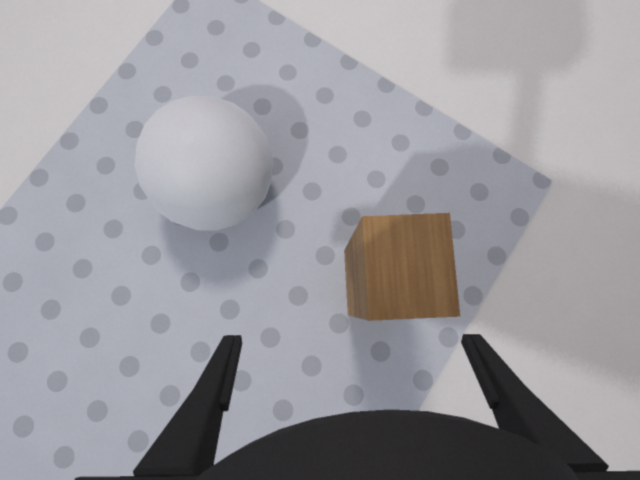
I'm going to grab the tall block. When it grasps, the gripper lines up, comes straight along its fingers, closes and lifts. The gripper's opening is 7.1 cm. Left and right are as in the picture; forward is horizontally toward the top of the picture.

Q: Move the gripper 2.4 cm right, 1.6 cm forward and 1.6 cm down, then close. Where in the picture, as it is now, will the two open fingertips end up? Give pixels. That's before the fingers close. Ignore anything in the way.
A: (315, 290) and (506, 289)

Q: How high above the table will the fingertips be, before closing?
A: 8.4 cm

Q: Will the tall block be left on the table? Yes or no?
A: No
